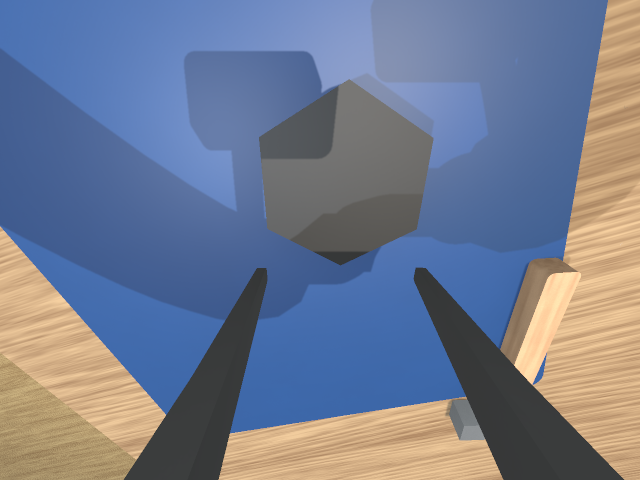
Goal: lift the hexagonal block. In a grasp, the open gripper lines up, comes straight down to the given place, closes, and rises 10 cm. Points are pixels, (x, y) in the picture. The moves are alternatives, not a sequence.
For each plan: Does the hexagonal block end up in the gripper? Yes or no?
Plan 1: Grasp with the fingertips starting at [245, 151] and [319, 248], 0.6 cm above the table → No
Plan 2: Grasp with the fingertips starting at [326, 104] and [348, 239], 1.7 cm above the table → No
